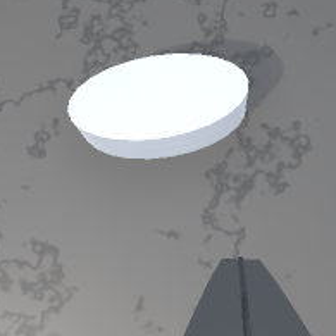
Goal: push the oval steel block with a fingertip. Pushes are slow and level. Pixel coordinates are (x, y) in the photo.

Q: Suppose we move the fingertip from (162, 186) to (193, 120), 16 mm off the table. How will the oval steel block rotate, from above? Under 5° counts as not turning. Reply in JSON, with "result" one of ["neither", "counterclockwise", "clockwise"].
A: {"result": "counterclockwise"}
